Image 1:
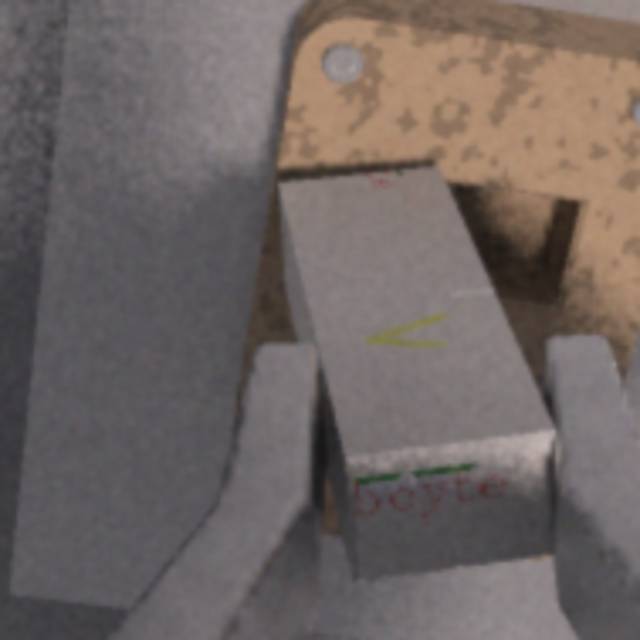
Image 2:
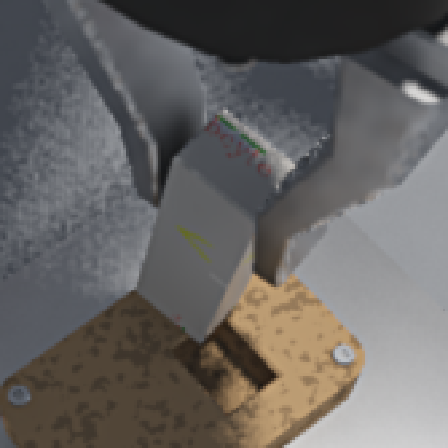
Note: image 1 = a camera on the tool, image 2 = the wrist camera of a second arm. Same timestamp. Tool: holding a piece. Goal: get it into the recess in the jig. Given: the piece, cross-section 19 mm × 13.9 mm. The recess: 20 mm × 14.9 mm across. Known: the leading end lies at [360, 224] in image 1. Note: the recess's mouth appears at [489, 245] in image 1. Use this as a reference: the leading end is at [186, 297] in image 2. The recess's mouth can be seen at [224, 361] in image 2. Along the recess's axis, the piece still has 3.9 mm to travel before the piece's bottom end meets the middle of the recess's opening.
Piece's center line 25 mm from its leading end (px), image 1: [395, 331]
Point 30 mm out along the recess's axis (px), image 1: [508, 380]
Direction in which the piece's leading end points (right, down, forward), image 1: [-0.16, -0.41, 0.89]
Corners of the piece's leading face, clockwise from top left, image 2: [174, 253], [234, 302], [199, 341], [138, 291]
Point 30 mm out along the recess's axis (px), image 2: [236, 295]
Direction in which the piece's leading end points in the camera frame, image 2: [-0.07, 0.27, 0.96]
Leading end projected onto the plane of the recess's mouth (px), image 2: [185, 305]
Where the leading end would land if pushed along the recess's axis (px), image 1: [360, 209]

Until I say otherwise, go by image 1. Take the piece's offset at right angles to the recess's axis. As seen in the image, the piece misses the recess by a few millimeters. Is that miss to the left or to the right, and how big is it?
To the left, 15 mm

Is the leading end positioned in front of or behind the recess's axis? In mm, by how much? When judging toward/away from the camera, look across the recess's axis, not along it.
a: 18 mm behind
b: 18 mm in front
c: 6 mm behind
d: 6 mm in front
d

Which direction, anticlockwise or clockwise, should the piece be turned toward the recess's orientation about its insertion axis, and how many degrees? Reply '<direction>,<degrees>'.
clockwise,11.9

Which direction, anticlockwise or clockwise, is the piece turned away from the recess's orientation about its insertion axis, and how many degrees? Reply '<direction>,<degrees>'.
anticlockwise,11.9

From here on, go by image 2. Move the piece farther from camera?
No

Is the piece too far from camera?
Yes

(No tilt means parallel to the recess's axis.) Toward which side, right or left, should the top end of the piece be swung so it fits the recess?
left

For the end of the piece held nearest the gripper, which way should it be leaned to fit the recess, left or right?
left
